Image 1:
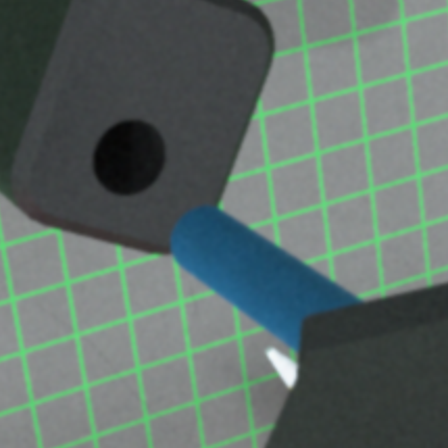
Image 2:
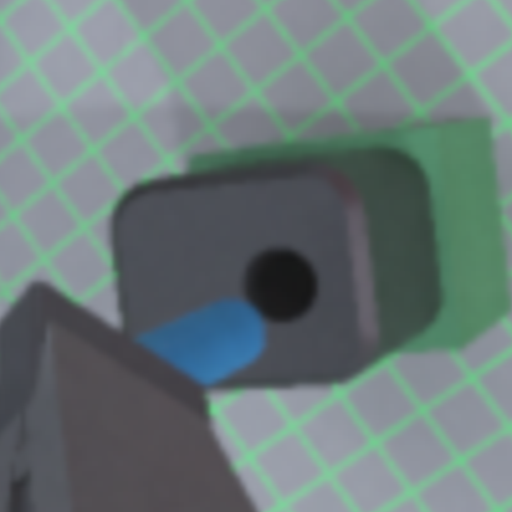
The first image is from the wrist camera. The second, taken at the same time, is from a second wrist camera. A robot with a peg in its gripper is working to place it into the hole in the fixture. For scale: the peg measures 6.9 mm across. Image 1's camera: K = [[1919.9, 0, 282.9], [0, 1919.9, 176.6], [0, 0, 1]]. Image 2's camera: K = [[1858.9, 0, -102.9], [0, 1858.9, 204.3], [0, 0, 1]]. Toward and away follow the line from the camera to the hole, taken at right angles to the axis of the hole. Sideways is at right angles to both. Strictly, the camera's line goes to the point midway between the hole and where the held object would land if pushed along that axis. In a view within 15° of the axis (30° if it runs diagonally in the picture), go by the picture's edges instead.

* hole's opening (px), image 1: [129, 157]
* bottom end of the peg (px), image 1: [202, 239]
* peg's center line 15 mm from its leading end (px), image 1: [269, 285]
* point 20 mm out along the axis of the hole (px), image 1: [205, 210]
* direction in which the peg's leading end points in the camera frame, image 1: [-0.44, -0.25, 0.86]
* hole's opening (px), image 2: [280, 285]
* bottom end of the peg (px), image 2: [231, 332]
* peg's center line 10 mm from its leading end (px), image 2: [198, 349]
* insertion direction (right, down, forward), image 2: [0.46, -0.08, 0.88]
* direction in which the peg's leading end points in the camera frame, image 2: [0.48, -0.10, 0.87]
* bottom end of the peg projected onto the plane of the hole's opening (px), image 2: [299, 301]
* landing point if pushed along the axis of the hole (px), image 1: [107, 169]
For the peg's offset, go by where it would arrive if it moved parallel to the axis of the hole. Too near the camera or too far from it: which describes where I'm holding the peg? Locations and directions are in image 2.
Too near the camera.
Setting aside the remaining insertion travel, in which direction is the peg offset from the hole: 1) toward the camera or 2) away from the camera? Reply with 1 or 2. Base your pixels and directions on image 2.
1
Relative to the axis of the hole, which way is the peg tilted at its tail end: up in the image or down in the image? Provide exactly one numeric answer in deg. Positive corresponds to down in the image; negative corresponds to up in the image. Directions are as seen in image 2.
1
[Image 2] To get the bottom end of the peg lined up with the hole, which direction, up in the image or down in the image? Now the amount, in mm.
2.6 mm up
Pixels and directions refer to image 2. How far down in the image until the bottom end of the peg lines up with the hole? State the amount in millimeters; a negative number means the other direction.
-2.6
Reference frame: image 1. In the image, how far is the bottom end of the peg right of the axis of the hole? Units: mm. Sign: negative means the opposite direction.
-2.7
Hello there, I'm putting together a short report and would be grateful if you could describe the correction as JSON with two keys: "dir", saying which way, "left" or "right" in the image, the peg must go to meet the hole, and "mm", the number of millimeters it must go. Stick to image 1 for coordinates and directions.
{"dir": "right", "mm": 2.7}
